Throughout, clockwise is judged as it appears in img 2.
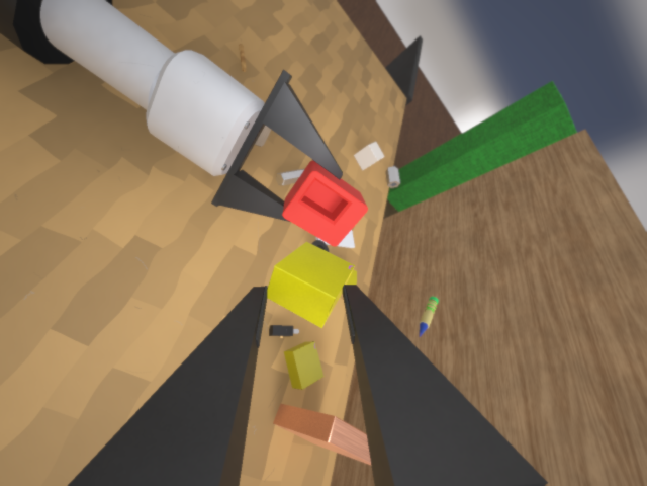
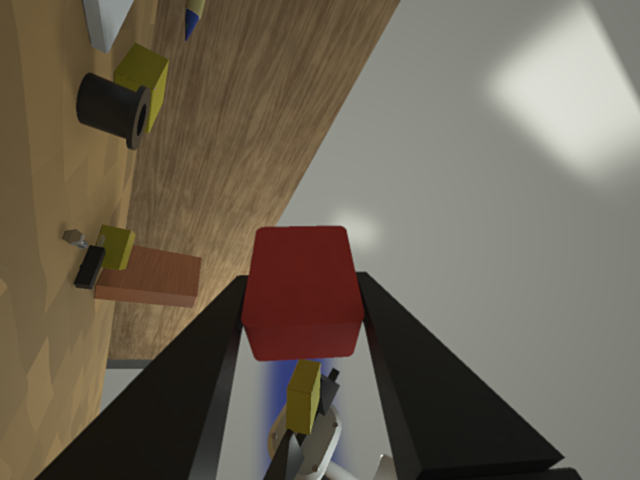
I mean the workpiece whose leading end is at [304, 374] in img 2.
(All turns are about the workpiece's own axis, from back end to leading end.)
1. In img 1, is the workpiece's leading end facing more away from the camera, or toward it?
Away
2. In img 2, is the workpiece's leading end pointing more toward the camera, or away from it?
Toward
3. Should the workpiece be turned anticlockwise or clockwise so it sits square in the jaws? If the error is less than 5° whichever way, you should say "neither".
Clockwise
